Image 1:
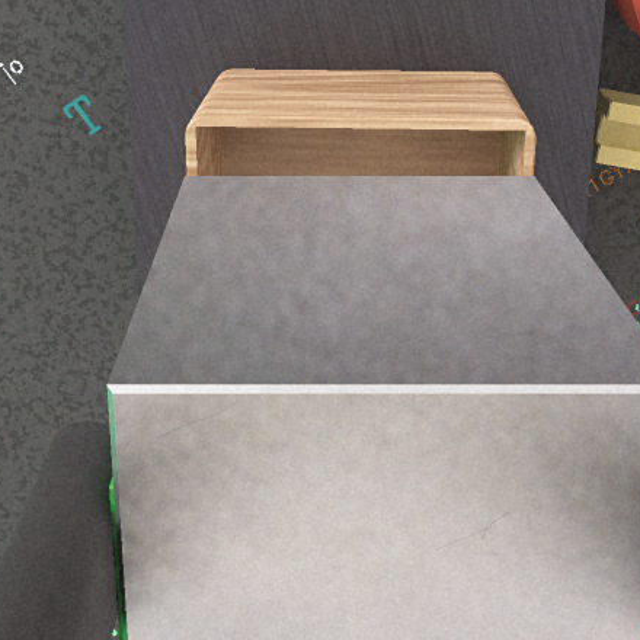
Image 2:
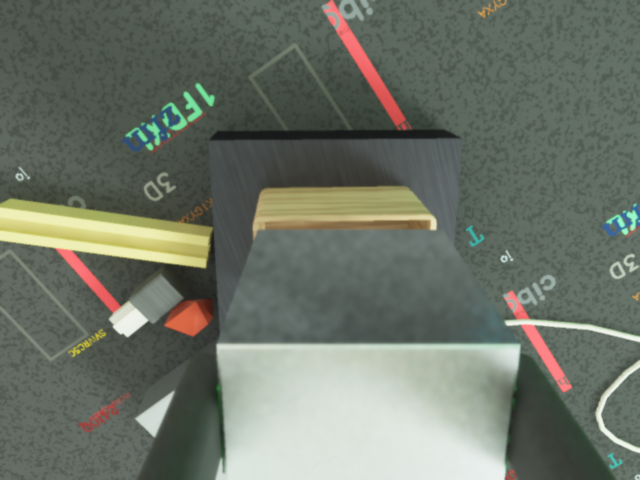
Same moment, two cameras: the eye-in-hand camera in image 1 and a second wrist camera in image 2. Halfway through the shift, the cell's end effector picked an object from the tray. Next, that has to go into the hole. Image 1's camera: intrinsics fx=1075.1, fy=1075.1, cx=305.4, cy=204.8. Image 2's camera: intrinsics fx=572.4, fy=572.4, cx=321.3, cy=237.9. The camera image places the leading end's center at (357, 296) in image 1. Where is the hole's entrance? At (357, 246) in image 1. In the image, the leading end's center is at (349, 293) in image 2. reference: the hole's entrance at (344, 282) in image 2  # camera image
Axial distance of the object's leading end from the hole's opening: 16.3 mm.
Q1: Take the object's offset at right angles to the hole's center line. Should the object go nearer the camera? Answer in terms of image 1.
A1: Yes
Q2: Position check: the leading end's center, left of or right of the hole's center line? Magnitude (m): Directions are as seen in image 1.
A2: 0.0001 m right
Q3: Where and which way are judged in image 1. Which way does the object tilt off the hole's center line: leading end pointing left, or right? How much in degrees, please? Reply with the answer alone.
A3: 2.9 deg left
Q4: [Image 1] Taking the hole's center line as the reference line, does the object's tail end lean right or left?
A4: Right
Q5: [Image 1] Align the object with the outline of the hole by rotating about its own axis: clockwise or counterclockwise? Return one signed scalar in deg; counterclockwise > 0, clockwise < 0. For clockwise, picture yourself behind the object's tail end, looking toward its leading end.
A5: 0.0
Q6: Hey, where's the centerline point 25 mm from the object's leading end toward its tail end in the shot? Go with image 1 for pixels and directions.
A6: (365, 364)
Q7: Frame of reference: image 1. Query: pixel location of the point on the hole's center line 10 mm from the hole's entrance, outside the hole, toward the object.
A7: (357, 267)
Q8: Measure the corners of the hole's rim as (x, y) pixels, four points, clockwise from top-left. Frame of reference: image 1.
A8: (195, 126), (525, 130), (510, 360), (203, 353)
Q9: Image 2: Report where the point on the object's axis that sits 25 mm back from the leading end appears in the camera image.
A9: (353, 330)
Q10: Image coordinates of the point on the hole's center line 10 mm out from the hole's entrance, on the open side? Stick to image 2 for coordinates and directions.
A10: (347, 293)
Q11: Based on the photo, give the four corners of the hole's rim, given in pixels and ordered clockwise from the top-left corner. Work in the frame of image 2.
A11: (258, 221), (431, 219), (424, 337), (262, 341)
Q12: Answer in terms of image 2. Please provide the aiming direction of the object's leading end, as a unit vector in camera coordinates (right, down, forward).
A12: [0.00, -0.31, 0.95]
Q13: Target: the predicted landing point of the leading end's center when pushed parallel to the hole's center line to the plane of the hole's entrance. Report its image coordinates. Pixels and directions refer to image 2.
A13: (344, 274)
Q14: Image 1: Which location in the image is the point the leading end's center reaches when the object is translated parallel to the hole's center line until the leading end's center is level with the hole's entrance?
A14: (357, 261)
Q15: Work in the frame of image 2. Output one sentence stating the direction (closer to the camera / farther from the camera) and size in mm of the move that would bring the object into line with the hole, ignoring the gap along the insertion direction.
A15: Move it 2.8 mm farther from the camera.
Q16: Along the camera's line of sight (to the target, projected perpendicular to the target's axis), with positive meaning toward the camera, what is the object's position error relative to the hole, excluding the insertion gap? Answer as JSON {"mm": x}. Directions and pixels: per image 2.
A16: {"mm": 2.8}
